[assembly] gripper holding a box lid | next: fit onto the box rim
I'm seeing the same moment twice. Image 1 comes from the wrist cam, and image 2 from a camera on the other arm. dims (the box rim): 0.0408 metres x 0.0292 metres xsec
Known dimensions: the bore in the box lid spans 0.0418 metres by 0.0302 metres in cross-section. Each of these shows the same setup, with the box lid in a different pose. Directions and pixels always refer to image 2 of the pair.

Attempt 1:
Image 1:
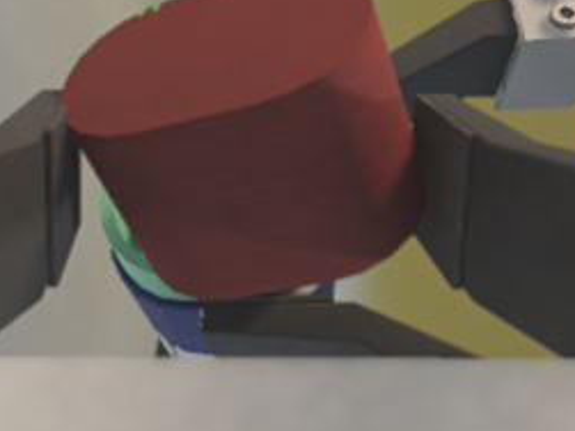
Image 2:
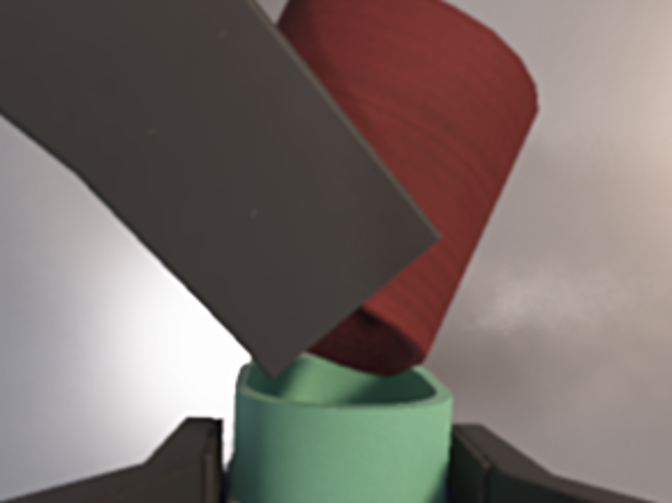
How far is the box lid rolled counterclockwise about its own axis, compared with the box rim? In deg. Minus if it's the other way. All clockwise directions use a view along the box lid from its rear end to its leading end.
0

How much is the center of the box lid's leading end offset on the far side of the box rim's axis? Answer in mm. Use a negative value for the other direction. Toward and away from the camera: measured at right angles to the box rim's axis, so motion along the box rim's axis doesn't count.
-11.7
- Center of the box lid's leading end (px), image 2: (289, 316)

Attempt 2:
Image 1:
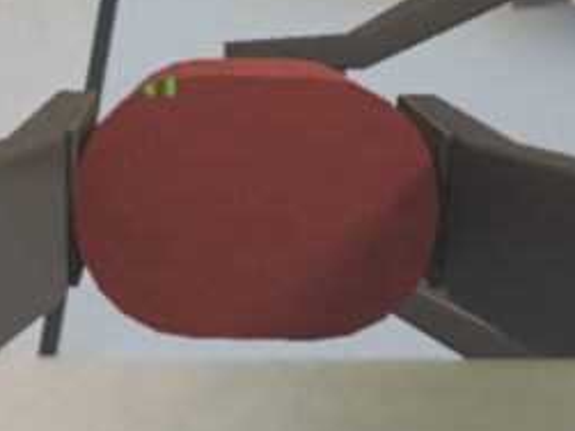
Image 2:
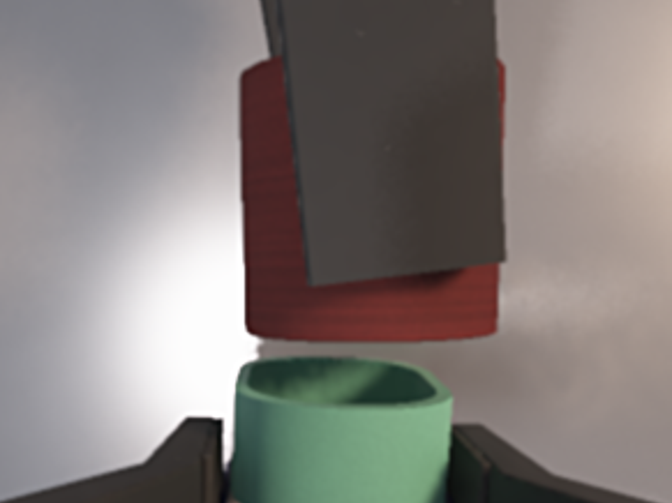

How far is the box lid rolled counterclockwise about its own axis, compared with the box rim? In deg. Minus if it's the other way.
0
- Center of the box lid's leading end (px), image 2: (362, 327)

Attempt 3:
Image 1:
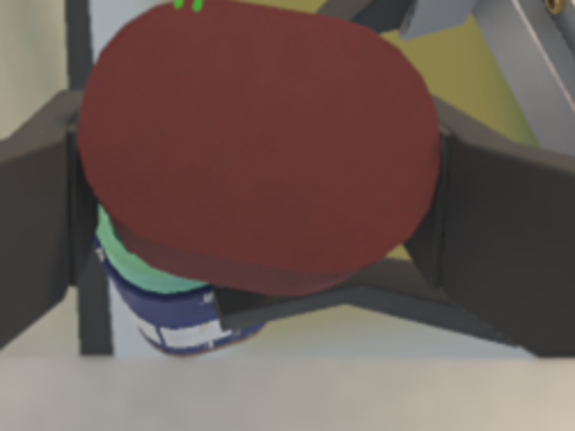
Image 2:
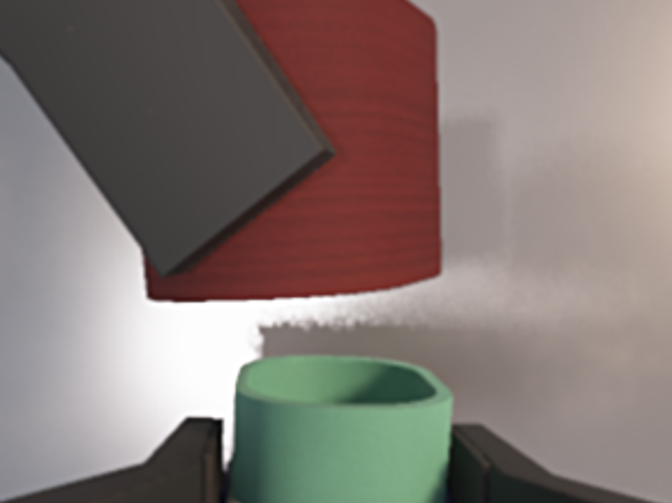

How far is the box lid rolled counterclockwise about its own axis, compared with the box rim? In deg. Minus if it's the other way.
-27

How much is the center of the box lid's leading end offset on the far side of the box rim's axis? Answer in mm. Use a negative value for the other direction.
-5.6
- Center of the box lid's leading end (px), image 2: (301, 286)

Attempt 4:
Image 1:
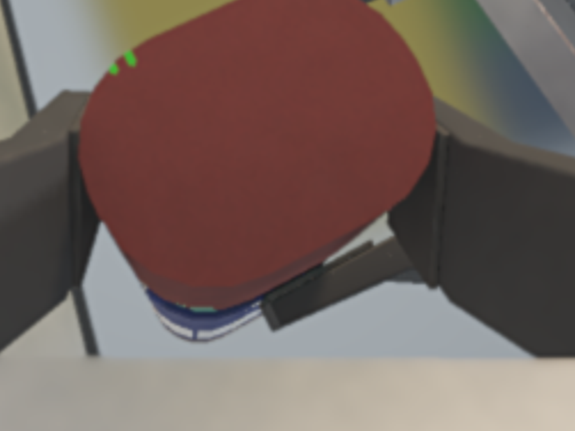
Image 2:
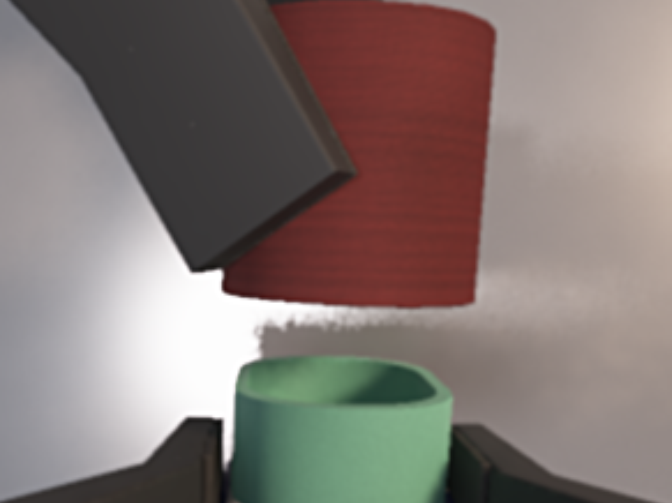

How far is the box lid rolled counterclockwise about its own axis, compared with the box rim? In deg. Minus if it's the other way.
0

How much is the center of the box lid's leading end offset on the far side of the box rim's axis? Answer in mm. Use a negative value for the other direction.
0.0
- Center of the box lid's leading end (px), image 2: (341, 293)

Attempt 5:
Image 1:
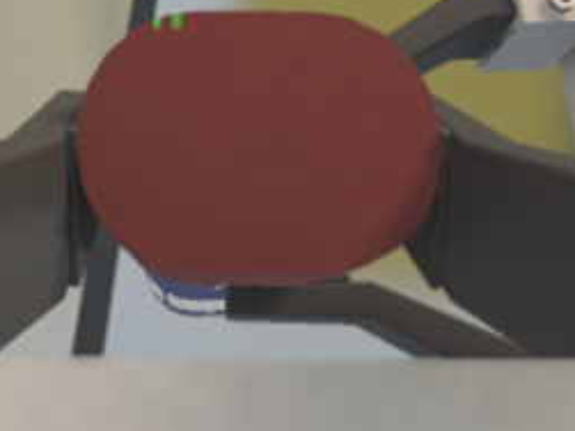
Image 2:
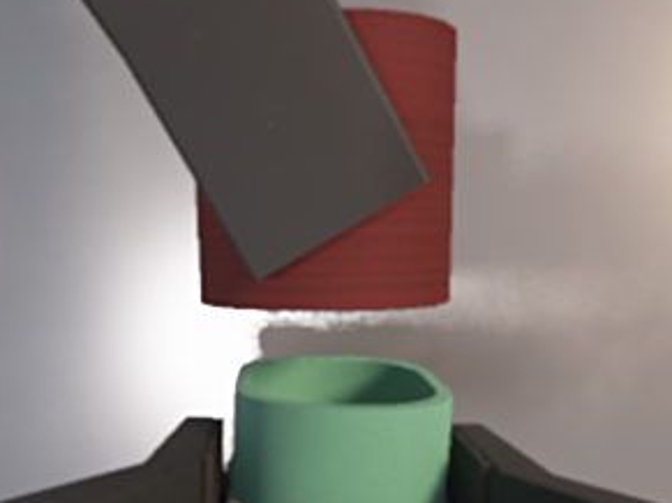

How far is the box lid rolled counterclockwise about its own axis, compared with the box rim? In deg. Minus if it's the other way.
-3

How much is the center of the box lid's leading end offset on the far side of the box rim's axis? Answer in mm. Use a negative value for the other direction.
0.5
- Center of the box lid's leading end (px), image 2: (323, 297)
